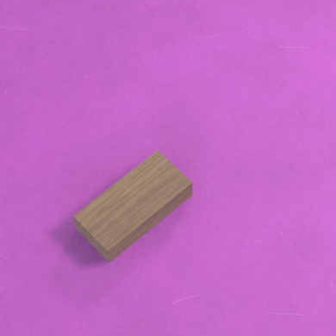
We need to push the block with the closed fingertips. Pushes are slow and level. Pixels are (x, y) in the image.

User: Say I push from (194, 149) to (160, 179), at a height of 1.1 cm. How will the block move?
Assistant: It slides along with almost no turn.
